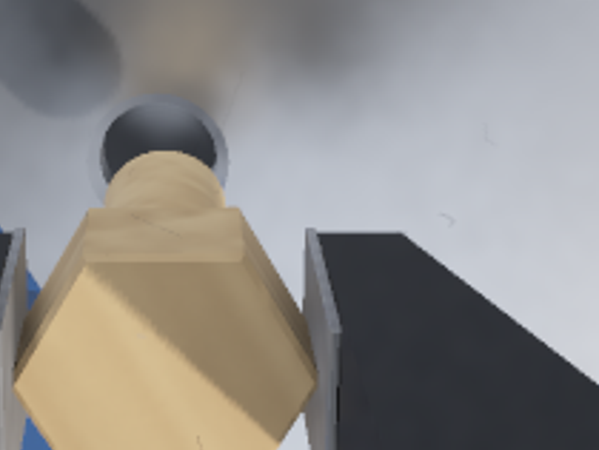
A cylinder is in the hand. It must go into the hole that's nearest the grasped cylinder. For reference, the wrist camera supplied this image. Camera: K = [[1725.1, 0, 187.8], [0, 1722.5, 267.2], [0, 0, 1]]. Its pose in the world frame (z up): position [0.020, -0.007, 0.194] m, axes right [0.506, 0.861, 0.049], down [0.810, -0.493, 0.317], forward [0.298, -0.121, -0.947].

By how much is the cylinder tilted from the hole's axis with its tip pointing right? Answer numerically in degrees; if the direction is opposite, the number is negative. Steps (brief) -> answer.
Tip at [164, 205]
30 mm back along its center line: [164, 322]
If it were straight, that would be at [146, 332]
The difference has a component of 16.5 px right
At about 12.88 px/mm, that's 16.5 / 12.88 = 1.3 mm
Its rear end leans asin(1.3 / 30) = 2° that way, so its tip points left
=> -2
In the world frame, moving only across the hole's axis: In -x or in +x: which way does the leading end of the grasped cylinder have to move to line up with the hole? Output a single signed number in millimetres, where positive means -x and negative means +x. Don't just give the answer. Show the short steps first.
Move right ≈ -1.4 mm, along [0.63, 0.77, 0.08]
Move away from the camera ≈ 0.1 mm, along [0.78, -0.63, -0.06]
x: -1.4 × 0.63 + 0.1 × 0.78 = -0.8 mm
=> 0.8
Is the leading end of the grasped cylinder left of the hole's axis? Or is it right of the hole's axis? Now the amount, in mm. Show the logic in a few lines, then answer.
Tip at [164, 205], hole at [157, 162]
Gap along the axis ≈ 12.9 mm
Pushed straight in, it lands at [171, 163]
Its miss has a component of 13.6 px right
Scale that way ≈ 9.92 px/mm
Offset = 13.6 / 9.92 = 1.4 mm
=> right, 1.4 mm
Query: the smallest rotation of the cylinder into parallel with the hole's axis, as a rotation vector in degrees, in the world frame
[3, 0, 0]
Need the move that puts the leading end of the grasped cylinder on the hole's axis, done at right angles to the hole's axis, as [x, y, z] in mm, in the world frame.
[-0.7, -1.1, -0.1]
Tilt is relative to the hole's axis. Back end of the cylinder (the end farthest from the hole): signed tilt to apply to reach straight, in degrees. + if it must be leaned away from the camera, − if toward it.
2°
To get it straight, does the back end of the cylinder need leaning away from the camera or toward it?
Away from the camera
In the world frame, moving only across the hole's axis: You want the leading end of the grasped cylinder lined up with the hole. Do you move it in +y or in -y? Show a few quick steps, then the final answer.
Move right ≈ -1.4 mm, along [0.63, 0.77, 0.08]
Move away from the camera ≈ 0.1 mm, along [0.78, -0.63, -0.06]
y: -1.4 × 0.77 + 0.1 × -0.63 = -1.1 mm
=> -y
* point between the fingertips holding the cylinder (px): [165, 313]
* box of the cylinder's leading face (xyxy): [118, 160, 211, 249]
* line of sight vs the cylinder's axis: 18 degrees
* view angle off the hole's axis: 18 degrees
